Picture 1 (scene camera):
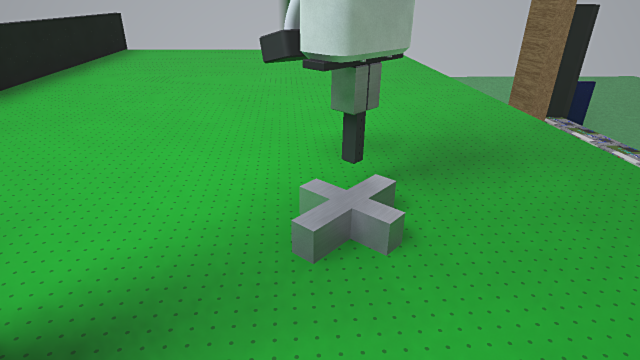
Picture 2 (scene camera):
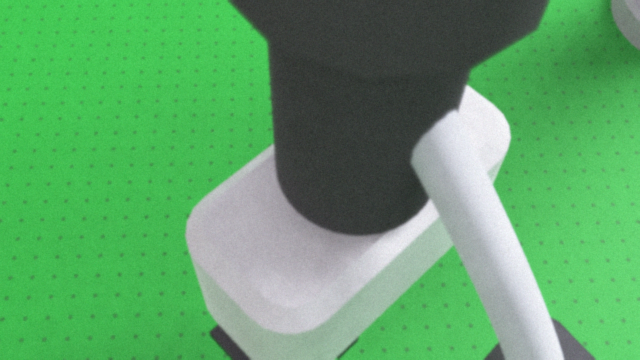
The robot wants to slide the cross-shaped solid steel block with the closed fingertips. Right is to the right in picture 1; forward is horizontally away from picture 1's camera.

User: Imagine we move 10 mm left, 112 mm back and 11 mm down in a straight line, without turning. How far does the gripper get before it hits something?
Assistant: About 44 mm
